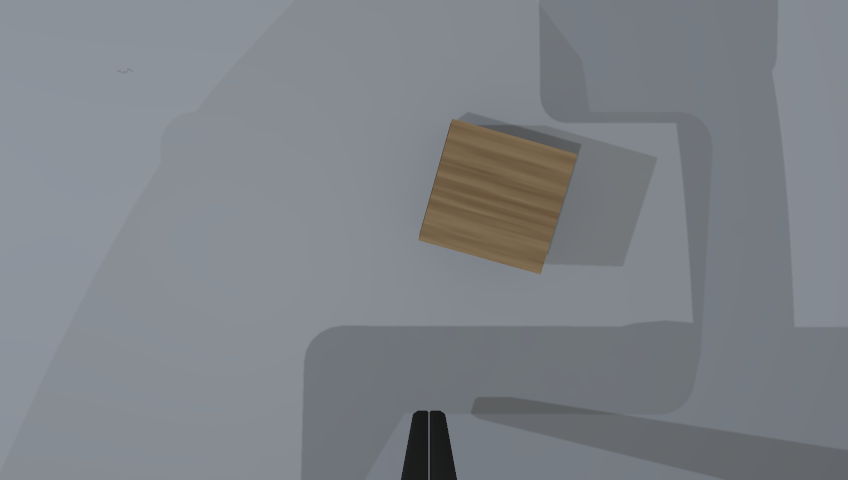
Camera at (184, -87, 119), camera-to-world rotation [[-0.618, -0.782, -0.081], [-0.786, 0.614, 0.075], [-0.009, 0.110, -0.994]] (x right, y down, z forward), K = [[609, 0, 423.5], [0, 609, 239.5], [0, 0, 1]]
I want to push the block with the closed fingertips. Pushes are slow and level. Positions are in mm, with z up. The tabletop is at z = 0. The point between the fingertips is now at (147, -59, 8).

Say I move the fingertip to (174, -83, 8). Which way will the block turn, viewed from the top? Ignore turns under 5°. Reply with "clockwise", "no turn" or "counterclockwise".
clockwise

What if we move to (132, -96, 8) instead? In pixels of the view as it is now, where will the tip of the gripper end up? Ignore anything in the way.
(639, 364)

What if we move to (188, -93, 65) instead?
(454, 97)
